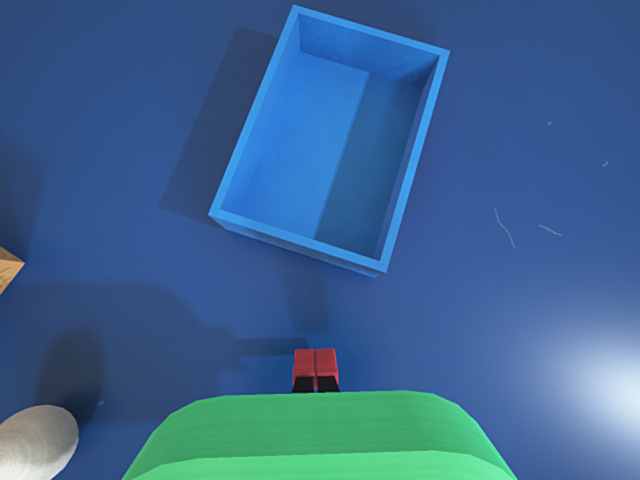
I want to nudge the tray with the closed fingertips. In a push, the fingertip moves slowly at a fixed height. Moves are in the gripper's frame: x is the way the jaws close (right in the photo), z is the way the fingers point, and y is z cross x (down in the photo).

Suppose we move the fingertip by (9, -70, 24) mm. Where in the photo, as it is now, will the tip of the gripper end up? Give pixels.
(329, 203)

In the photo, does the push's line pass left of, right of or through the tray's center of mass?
Through it

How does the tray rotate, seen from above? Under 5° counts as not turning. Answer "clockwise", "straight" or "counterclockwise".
straight
